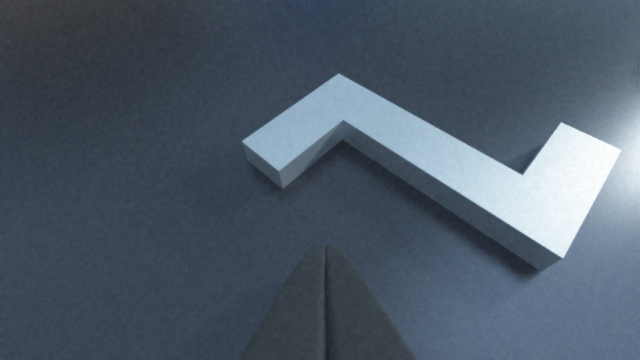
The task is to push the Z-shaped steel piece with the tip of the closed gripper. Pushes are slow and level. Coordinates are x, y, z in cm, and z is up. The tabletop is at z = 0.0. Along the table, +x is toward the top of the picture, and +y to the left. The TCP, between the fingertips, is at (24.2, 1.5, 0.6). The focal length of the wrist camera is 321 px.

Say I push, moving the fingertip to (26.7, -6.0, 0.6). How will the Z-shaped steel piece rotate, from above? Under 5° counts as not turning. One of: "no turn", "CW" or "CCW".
CCW

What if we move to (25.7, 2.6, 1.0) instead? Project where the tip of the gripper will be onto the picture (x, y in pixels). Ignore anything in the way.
(291, 208)

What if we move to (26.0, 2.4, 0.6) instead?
(300, 207)

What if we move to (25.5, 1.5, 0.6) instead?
(324, 219)
